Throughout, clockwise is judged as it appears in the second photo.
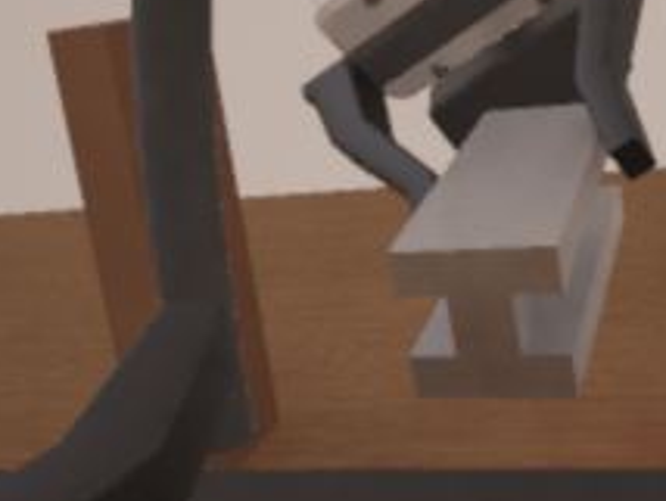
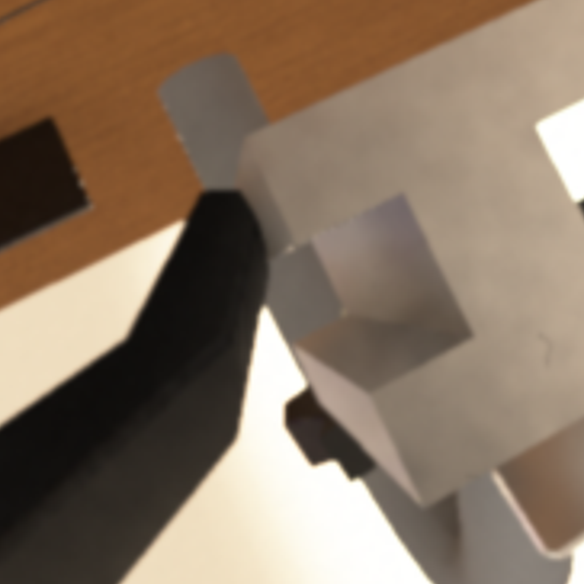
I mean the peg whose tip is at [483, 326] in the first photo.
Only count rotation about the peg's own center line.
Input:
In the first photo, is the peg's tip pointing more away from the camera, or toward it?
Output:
Toward
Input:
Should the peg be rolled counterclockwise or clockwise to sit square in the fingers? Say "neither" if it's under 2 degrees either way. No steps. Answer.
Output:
Clockwise
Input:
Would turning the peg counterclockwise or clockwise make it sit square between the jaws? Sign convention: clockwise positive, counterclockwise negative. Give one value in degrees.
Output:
27
